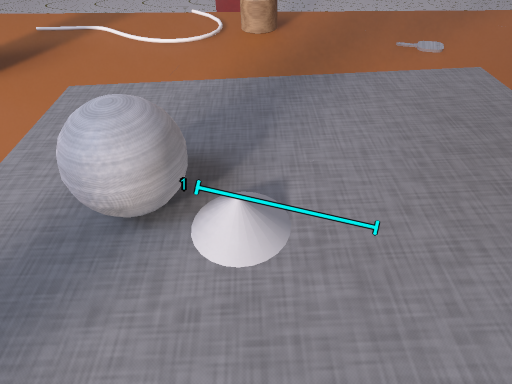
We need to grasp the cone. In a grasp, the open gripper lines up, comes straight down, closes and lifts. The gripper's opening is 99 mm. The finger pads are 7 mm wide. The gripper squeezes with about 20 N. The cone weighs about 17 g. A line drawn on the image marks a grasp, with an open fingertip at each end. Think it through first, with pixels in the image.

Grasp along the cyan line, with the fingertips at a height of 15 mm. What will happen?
Open fingertips: (197, 187) and (376, 227)
Way in: a finger hits the ball at (174, 146).
Answer: A finger hits the ball on the way in.
